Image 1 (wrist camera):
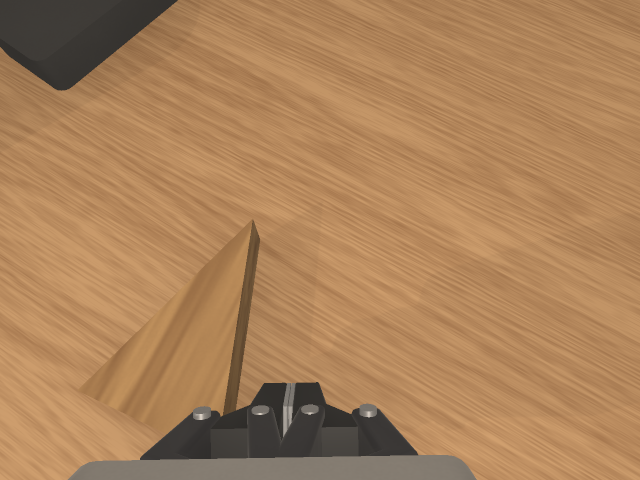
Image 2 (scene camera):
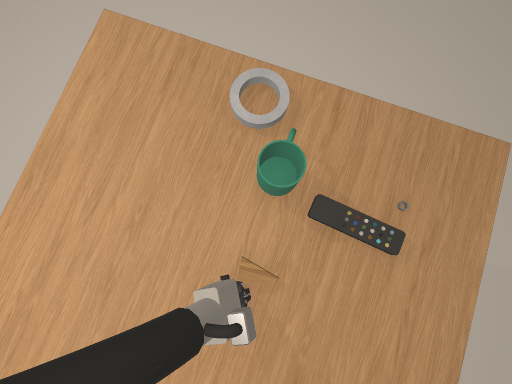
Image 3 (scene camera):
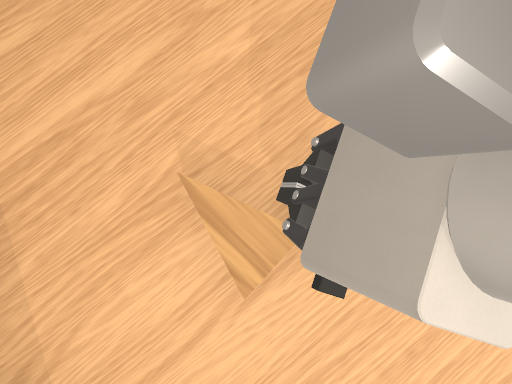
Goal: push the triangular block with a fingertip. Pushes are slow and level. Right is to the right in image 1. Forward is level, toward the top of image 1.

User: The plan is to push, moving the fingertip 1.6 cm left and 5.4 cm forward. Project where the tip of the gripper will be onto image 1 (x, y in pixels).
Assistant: (252, 259)

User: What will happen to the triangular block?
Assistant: It slides, and turns counterclockwise by about 10° (seen from above).

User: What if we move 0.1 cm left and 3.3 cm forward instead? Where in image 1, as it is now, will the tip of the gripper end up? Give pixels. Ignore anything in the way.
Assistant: (291, 314)
